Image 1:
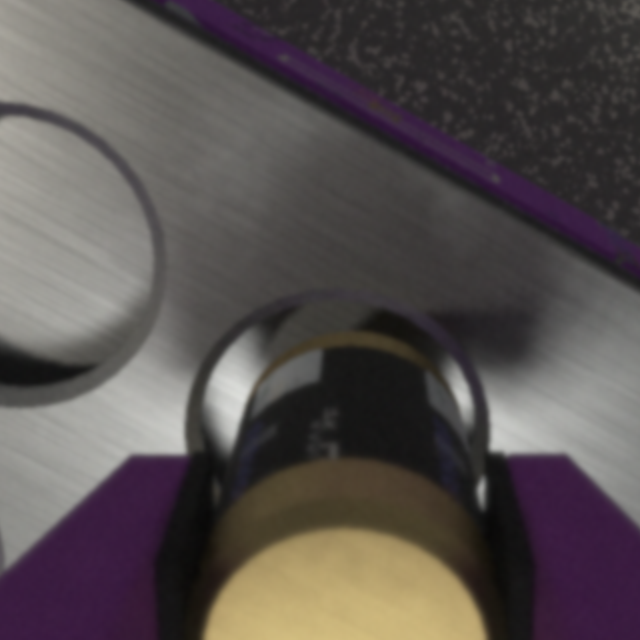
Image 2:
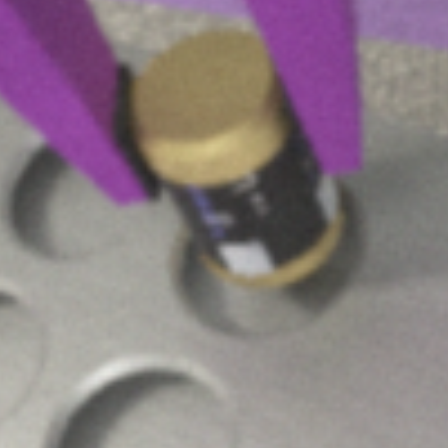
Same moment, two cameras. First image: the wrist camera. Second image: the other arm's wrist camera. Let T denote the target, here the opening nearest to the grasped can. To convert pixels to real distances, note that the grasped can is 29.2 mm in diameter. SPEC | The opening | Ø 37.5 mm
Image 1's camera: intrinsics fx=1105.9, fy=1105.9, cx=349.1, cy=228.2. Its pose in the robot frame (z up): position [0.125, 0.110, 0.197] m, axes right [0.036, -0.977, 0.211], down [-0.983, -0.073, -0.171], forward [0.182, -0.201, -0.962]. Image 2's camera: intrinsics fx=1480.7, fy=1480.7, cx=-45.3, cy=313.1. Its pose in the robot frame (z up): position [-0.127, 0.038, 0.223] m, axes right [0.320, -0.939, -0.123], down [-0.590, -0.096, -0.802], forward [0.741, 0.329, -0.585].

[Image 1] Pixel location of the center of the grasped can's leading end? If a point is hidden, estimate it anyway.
[352, 431]

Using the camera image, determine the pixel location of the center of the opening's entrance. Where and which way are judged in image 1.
[337, 435]

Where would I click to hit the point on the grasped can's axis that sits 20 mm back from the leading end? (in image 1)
[349, 504]

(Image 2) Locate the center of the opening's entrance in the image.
[266, 249]

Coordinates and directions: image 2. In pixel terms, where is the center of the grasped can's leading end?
[272, 230]

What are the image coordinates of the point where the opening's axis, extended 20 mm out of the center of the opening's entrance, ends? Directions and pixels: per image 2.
[239, 195]

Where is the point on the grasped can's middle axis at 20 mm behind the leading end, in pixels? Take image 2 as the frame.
[245, 175]

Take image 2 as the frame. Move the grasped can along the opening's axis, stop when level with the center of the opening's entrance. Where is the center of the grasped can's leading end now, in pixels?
[276, 239]

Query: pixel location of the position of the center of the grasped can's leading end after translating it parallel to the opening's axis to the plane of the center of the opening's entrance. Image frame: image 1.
[352, 421]

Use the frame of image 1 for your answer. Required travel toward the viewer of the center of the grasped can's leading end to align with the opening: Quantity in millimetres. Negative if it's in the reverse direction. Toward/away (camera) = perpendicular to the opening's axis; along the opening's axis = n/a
-2.2

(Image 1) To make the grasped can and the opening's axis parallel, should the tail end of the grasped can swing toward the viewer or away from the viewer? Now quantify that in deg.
0°

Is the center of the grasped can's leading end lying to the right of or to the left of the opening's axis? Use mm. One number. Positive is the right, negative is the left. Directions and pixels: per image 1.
1.9

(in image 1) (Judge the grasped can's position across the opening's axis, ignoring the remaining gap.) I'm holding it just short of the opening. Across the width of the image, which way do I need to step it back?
To the left.

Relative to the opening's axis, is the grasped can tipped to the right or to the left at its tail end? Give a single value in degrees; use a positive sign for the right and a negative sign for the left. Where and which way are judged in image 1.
0
